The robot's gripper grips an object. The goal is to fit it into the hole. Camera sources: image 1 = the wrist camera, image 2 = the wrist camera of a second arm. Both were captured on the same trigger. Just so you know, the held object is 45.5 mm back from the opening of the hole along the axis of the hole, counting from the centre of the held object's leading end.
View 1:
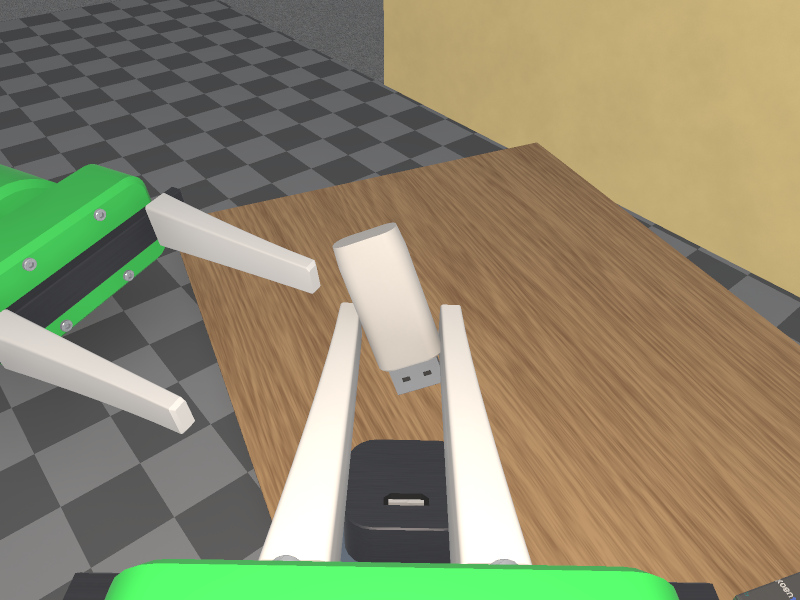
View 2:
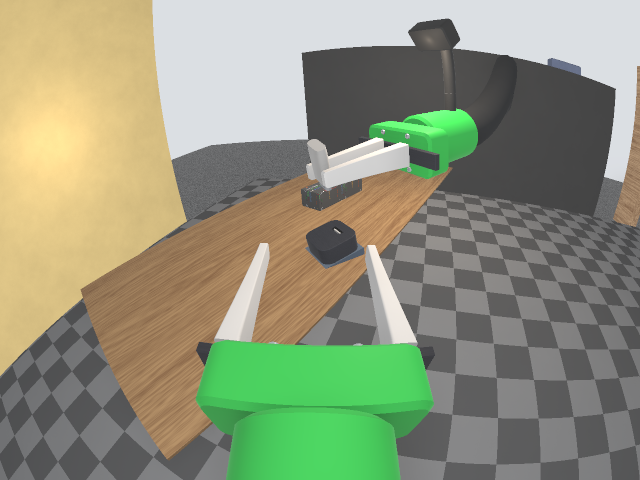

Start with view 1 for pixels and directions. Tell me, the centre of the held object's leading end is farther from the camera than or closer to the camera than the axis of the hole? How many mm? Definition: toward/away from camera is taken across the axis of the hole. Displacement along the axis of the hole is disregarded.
0.1 mm closer

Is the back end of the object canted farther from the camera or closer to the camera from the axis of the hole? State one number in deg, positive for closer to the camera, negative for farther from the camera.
-8

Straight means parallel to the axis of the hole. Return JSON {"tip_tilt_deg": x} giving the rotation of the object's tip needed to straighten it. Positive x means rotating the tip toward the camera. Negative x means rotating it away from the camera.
{"tip_tilt_deg": -8}

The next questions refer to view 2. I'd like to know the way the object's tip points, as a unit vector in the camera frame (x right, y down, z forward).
[0.16, 0.53, 0.83]

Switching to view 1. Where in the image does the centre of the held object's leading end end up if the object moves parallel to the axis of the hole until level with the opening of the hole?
(417, 499)

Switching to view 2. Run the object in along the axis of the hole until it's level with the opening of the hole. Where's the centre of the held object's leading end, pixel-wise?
(335, 228)

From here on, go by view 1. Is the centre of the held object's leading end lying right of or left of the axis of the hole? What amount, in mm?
3.4 mm right

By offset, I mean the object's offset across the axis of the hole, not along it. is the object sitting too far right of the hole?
yes

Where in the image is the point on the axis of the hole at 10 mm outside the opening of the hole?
(407, 476)

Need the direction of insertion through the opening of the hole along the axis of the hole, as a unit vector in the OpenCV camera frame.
[-0.02, 0.87, 0.49]

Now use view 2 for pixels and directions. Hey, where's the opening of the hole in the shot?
(337, 230)

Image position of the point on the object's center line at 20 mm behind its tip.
(321, 170)

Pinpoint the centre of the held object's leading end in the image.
(325, 186)

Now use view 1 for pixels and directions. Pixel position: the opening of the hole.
(406, 499)

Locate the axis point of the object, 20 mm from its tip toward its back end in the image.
(398, 323)

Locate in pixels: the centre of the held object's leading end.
(421, 384)

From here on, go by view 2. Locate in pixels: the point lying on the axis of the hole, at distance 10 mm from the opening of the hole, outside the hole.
(335, 221)

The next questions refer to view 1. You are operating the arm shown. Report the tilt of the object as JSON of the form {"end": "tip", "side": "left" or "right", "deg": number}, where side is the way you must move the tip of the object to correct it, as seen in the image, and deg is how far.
{"end": "tip", "side": "left", "deg": 21}

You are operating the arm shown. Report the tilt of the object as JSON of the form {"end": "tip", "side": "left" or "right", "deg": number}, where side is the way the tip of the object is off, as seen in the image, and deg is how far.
{"end": "tip", "side": "right", "deg": 21}

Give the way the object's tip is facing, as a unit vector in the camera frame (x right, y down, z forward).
[0.33, 0.88, 0.34]

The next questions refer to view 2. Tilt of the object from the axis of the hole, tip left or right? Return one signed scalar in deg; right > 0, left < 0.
-1
